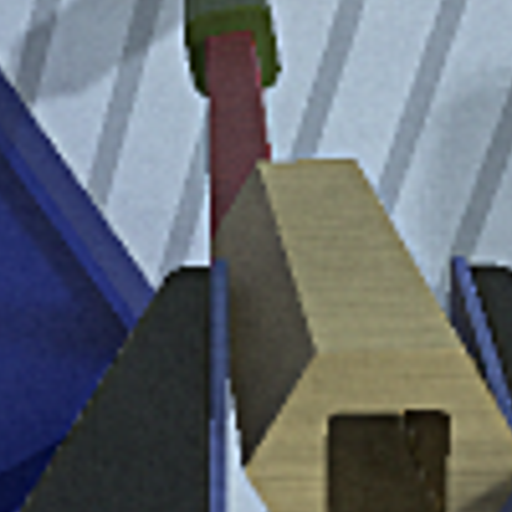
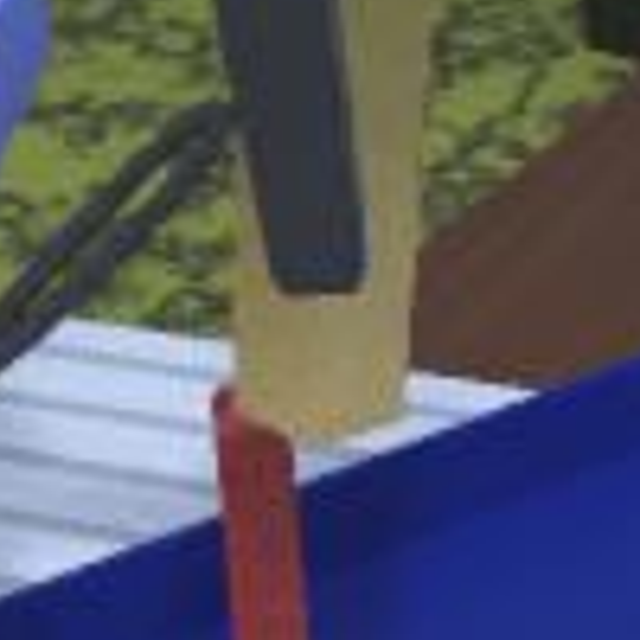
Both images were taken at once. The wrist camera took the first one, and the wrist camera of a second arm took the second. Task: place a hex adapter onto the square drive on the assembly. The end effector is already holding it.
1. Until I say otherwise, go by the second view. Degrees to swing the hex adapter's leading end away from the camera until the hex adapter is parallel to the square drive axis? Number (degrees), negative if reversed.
-3
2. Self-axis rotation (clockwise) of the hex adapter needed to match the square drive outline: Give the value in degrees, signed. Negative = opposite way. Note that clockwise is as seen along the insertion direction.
-10
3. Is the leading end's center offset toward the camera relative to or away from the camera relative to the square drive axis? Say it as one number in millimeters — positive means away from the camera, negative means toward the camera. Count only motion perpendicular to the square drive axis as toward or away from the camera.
-5
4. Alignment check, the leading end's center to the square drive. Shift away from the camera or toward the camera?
Away
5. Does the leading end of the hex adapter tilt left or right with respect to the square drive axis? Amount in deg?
Left, 5°
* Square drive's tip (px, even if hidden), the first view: (253,300)
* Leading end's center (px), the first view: (305,240)
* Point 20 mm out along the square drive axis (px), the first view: (262,408)
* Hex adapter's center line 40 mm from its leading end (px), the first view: (373,429)
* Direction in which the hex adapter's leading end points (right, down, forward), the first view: [-0.04, -0.31, 0.95]
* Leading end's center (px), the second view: (322,389)
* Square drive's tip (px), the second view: (249,395)
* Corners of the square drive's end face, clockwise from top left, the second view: (216,381), (278,374), (282,409), (219,417)
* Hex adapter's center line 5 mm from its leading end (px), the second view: (324,339)
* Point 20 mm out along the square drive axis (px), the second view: (230,189)
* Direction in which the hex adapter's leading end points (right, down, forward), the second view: [-0.09, 0.89, 0.45]
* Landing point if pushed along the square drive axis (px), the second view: (325,423)
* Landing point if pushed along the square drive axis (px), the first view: (303,225)
